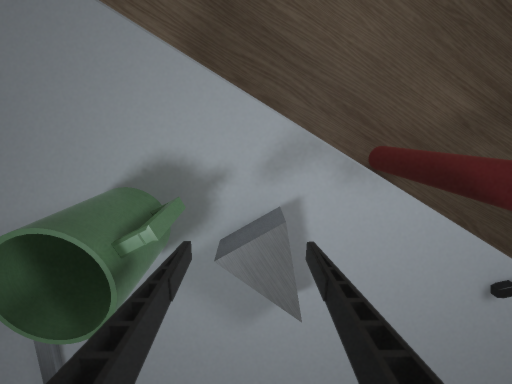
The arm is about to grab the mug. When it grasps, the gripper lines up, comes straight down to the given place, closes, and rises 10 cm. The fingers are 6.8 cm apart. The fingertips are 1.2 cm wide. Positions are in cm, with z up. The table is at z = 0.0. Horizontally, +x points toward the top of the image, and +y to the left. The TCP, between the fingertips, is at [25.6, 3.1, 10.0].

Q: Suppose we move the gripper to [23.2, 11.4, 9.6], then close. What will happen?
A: It's held firmly, and lifts cleanly.

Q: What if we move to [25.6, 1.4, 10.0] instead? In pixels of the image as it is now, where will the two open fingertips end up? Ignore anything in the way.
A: [220, 249] and [334, 250]

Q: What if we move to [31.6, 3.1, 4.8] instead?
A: [203, 142] and [294, 144]

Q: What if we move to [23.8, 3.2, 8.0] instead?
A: [198, 260] and [296, 261]

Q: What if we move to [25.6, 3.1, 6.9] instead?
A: [202, 229] and [296, 229]

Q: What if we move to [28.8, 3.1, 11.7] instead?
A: [179, 208] and [316, 210]

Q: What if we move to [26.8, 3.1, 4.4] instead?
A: [207, 203] and [291, 204]

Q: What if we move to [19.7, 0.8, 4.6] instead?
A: [236, 282] and [314, 282]

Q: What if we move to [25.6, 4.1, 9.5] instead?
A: [176, 246] and [287, 247]
